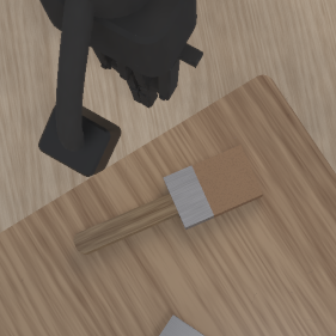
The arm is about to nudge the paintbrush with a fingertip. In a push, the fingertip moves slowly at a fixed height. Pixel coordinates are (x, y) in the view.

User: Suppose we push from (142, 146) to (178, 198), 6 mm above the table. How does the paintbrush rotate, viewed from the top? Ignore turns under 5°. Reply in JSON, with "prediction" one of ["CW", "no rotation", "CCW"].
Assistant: {"prediction": "no rotation"}
